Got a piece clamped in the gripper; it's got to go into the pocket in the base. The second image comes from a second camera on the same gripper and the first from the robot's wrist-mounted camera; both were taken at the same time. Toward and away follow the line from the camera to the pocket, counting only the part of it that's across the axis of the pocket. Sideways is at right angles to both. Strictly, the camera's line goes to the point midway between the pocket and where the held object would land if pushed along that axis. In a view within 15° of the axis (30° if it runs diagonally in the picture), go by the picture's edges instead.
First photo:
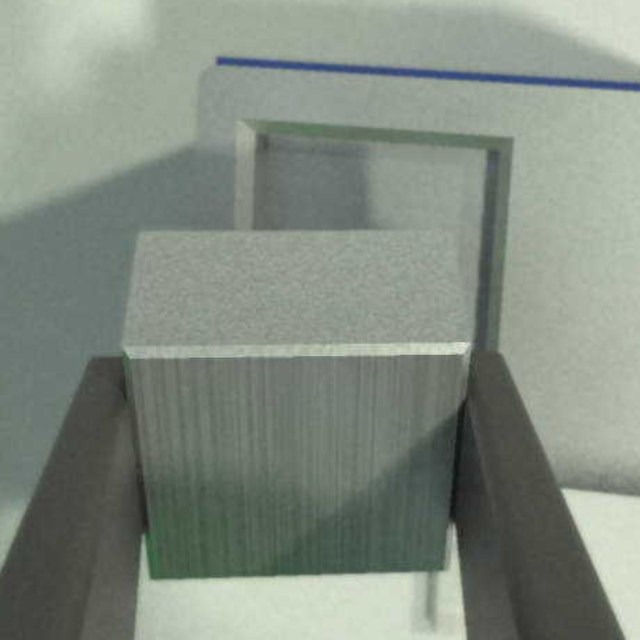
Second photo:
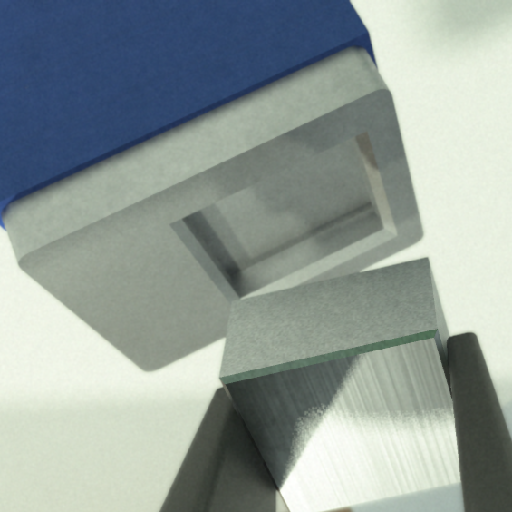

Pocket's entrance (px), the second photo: x=296, y=230
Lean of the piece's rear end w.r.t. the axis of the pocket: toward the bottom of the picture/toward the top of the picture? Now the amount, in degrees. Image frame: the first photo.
33.2° down
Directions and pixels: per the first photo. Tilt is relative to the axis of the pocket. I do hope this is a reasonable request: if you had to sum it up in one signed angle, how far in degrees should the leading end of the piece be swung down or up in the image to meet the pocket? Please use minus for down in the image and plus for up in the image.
-33.2°
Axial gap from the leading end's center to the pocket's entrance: 32 mm
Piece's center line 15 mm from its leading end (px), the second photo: x=358, y=408
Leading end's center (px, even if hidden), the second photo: x=357, y=351
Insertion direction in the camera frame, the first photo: [0.18, -0.17, 0.97]
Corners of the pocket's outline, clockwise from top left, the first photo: x=250, y=133, x=498, y=151, x=480, y=402, x=241, y=377
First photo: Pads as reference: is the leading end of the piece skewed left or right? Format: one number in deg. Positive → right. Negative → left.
0.0
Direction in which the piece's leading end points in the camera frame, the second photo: [-0.09, -0.63, 0.77]
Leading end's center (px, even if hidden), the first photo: x=298, y=346
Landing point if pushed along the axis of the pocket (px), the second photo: x=289, y=216
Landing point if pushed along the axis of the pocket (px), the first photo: x=363, y=306
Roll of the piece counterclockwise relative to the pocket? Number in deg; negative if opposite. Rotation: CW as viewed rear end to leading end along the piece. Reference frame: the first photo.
-1.0
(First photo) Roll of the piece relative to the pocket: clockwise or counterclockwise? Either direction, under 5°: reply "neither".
neither
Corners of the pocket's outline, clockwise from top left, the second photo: x=183, y=225, x=359, y=142, x=388, y=235, x=243, y=306
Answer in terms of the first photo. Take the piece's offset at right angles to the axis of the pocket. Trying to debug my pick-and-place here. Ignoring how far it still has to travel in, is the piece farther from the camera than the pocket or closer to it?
Farther
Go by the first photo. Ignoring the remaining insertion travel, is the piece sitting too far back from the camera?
Yes.
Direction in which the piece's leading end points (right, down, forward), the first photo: [-0.09, -0.63, 0.77]
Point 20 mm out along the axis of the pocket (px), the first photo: x=327, y=287
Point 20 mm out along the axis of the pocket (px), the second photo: x=337, y=311
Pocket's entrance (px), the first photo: x=365, y=268
